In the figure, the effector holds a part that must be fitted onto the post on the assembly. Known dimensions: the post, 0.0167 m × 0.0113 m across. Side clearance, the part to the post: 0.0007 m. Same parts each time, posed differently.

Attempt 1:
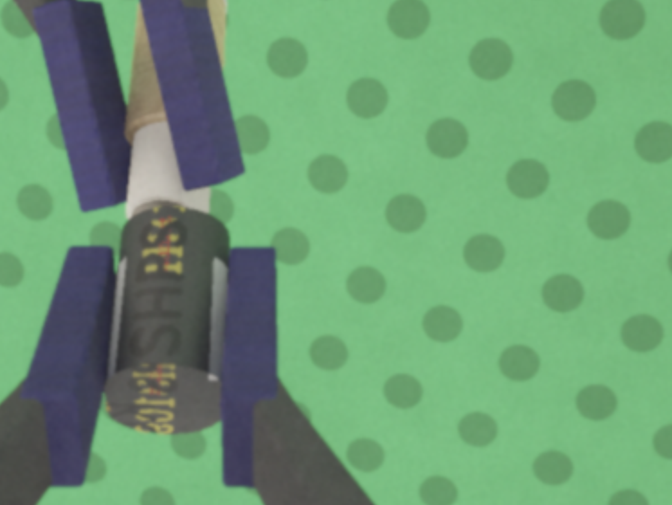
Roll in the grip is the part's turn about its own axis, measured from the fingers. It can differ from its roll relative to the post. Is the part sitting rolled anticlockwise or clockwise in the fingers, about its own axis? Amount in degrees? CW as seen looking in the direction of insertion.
4.7° clockwise

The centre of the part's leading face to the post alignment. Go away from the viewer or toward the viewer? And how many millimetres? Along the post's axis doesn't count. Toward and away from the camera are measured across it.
8.0 mm away

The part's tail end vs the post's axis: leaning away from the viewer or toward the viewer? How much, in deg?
1.0° away

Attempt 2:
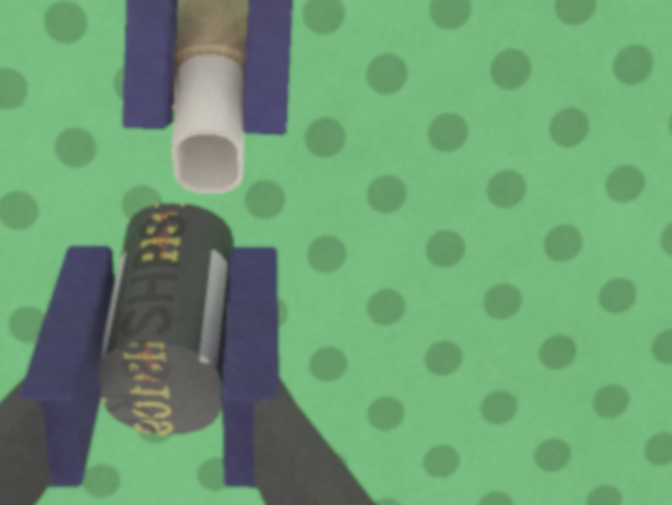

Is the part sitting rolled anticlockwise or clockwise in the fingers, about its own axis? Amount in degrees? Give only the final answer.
0.2° clockwise

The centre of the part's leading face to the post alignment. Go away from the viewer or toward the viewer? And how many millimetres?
6.5 mm toward

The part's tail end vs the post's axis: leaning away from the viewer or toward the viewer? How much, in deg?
7.7° toward

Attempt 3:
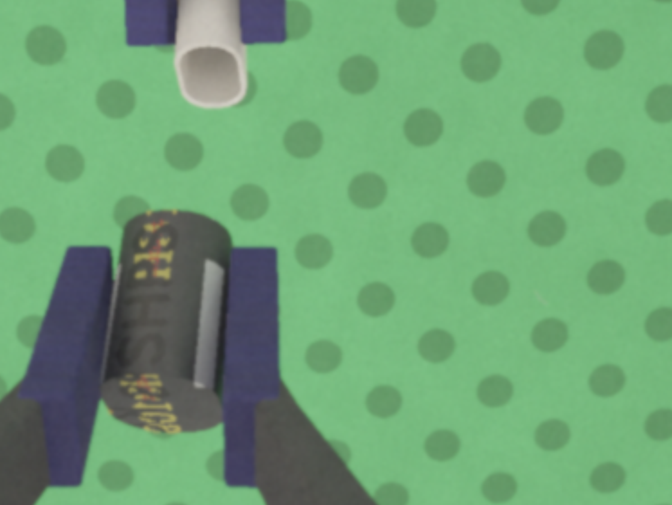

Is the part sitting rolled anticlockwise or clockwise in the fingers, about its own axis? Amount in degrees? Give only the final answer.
4.9° anticlockwise

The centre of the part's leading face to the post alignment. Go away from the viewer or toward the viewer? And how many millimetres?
8.0 mm toward

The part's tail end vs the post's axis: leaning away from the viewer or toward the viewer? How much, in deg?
3.0° away

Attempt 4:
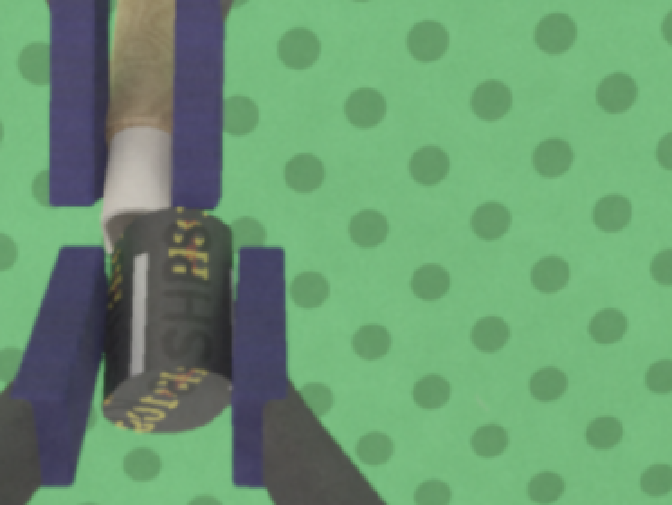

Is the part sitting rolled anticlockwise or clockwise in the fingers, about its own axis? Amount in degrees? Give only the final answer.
26.6° clockwise

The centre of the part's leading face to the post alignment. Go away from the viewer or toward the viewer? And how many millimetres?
0.8 mm away

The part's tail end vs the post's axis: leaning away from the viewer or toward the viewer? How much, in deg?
0.9° away

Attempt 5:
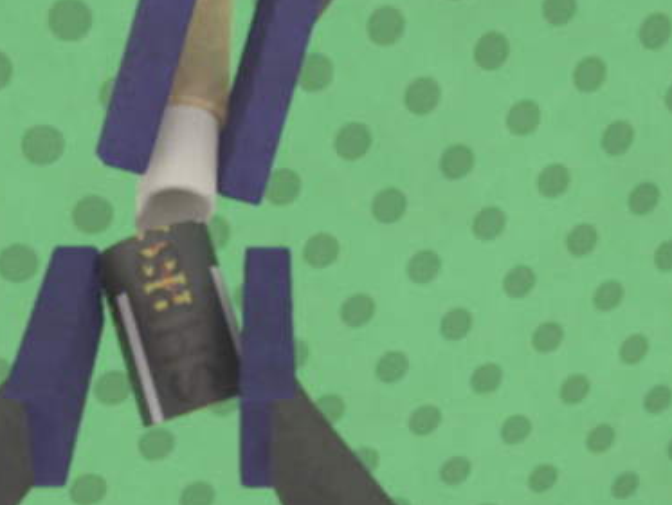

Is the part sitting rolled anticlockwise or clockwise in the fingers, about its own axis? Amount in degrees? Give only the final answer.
14.2° clockwise

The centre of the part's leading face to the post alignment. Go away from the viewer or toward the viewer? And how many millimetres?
0.7 mm away

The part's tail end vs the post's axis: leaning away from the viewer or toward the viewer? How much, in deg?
23.2° away

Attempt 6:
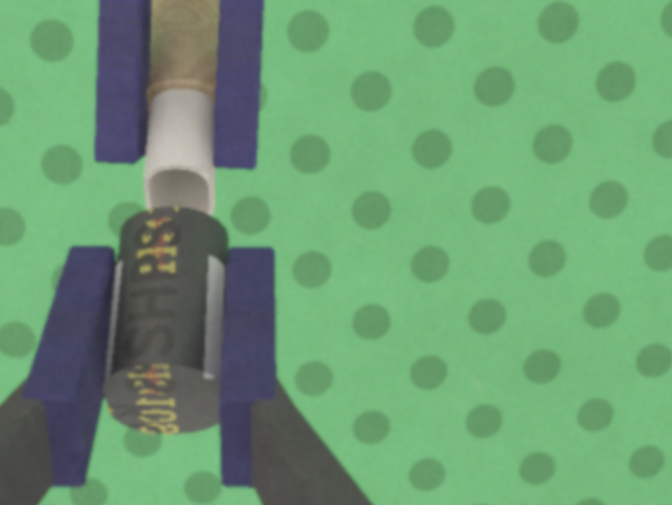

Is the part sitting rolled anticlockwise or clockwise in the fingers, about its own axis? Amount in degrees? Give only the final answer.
0.0°

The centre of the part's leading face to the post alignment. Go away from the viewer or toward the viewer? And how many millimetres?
0.0 mm

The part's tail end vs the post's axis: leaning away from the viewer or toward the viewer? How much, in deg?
0.0°

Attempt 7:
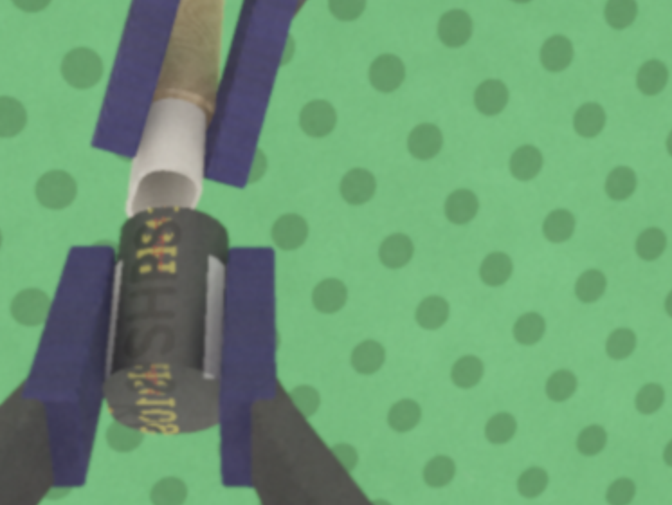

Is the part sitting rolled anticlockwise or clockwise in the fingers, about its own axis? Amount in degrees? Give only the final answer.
0.0°

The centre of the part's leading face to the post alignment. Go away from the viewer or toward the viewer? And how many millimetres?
3.6 mm away

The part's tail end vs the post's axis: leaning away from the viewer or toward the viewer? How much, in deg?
5.5° away

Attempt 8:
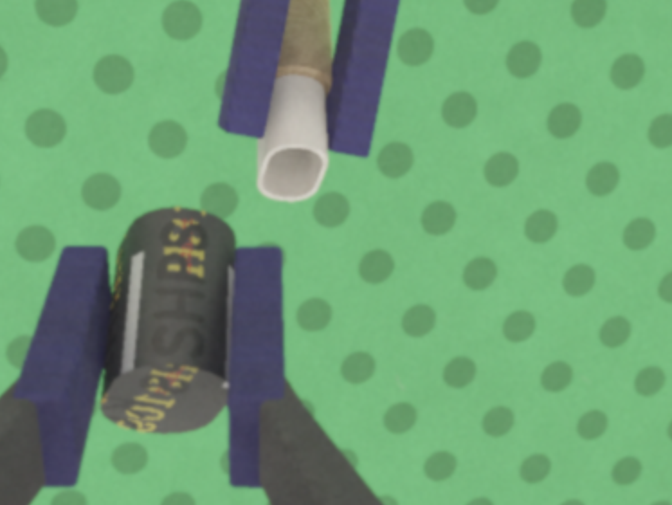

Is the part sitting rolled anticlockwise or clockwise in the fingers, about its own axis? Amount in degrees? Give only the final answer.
21.4° clockwise

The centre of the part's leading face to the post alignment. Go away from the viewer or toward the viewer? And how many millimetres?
8.9 mm away

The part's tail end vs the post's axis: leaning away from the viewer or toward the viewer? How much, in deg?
0.0°
